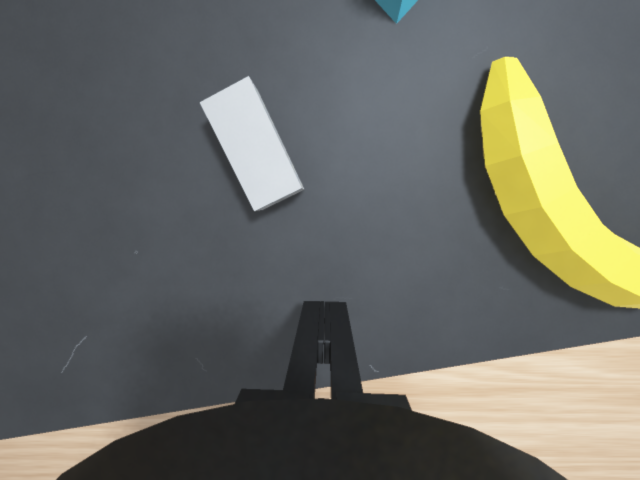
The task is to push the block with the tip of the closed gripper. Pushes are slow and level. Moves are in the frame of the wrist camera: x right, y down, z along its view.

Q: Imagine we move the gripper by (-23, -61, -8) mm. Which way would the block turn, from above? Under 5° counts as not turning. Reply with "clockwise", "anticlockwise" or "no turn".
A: no turn

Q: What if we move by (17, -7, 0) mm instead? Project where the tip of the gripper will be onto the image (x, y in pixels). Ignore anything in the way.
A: (355, 295)
